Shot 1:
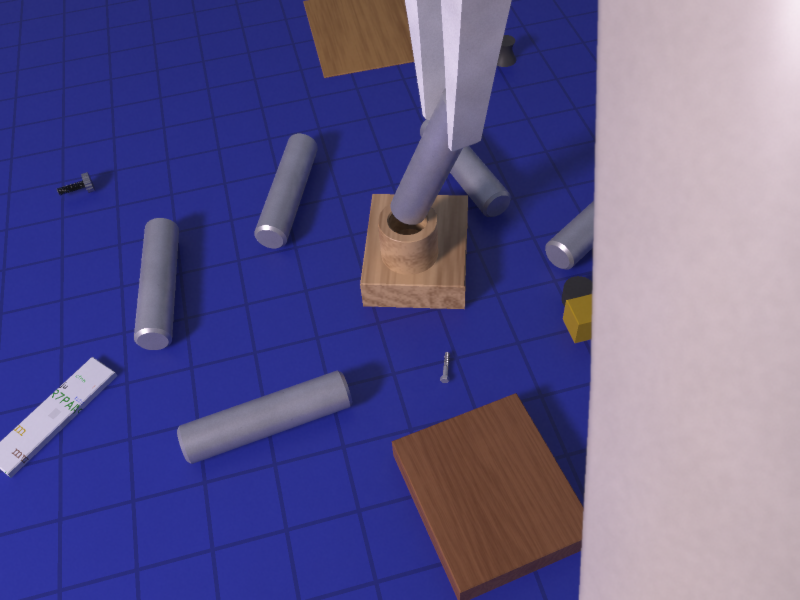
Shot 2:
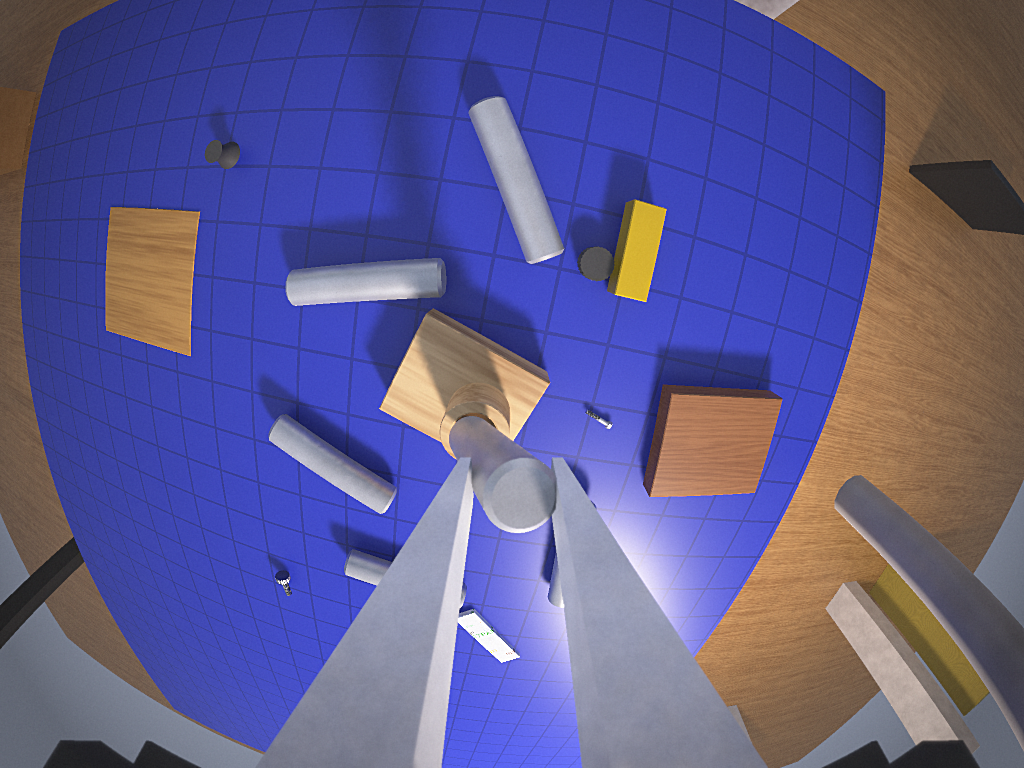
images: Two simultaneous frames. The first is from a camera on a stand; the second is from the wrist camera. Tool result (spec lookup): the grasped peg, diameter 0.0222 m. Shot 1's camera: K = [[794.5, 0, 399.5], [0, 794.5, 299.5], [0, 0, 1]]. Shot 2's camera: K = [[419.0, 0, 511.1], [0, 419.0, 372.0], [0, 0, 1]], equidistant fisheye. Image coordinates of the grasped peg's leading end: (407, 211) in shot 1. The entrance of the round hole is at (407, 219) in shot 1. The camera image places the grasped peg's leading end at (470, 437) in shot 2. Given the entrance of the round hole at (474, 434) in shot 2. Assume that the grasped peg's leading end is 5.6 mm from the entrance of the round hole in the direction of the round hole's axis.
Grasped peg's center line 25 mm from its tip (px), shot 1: (420, 185)
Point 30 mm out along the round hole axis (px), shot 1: (405, 183)
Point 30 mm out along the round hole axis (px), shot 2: (469, 463)
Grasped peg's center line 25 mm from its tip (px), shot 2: (479, 448)
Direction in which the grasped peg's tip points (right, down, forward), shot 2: [-0.25, -0.02, 0.97]
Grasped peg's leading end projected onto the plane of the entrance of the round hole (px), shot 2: (471, 433)
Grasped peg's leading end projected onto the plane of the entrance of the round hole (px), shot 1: (407, 217)
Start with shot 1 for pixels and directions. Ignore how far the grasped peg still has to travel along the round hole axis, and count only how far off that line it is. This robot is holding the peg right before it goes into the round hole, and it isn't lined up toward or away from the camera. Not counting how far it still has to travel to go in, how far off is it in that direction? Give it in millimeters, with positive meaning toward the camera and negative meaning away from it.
-1.6 mm
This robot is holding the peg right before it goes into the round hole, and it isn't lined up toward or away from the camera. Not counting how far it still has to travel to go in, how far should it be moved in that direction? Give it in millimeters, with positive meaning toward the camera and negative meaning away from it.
+1.6 mm
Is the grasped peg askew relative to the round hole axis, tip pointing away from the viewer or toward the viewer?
Away
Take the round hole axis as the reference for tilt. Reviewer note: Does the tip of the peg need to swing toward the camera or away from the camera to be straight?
The tip needs to swing 7° toward the camera.
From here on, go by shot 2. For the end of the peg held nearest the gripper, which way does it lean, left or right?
right
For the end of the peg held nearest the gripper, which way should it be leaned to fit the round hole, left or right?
left
